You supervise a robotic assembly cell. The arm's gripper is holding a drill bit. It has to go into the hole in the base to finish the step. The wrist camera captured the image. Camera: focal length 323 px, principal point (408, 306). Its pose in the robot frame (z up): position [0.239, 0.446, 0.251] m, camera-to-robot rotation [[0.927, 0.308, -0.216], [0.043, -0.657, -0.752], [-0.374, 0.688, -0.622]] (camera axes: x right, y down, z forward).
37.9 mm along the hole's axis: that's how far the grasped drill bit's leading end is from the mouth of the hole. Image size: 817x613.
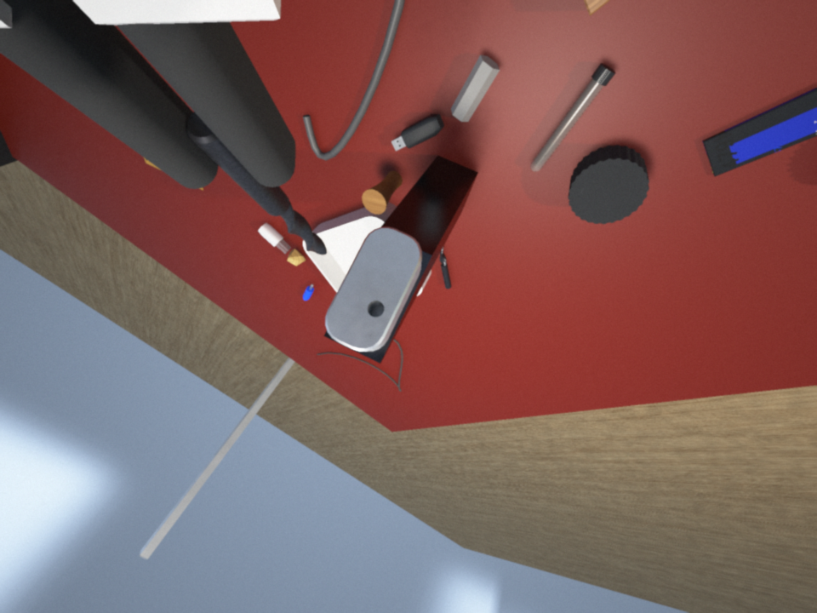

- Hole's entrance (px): (375, 308)
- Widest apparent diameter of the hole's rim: 17 px
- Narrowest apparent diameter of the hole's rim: 17 px
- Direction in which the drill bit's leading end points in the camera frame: [0.01, 0.14, 0.99]
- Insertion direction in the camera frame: [0.01, 0.14, 0.99]
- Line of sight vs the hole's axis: 10 deg
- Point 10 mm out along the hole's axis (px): (373, 305)
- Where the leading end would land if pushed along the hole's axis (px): (340, 273)
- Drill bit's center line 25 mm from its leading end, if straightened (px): (296, 225)

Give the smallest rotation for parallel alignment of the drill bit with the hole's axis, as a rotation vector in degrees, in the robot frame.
[0, 0, 0]

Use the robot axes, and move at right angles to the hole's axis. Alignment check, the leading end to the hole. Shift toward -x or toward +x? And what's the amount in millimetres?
23.6 mm +x

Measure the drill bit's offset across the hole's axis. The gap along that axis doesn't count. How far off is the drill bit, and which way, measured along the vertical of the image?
18.4 mm toward the top

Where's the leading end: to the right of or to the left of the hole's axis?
Left

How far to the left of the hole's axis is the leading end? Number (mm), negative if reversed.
18.7

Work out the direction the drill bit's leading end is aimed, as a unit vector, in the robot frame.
[-0.16, -0.84, -0.52]
